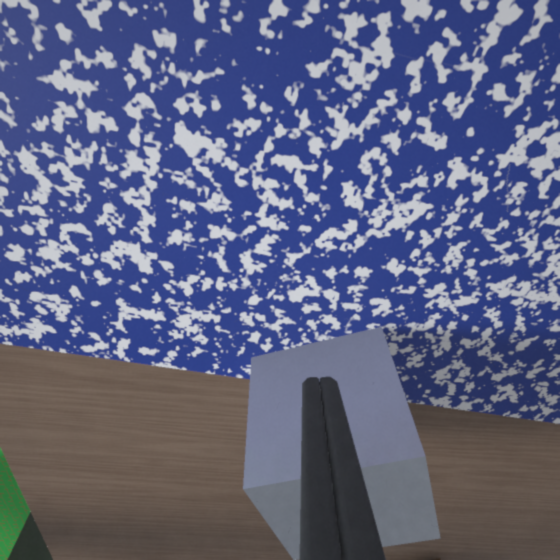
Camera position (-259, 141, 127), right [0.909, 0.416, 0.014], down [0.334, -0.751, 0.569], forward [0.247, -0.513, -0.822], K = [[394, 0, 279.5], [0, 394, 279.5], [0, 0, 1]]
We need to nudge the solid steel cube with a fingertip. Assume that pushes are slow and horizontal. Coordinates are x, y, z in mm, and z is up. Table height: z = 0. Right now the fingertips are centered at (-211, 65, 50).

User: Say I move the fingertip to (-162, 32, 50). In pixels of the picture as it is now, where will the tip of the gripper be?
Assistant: (395, 474)

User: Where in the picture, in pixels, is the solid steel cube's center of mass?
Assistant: (338, 440)

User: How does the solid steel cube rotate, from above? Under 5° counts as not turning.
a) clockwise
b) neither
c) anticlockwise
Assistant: a
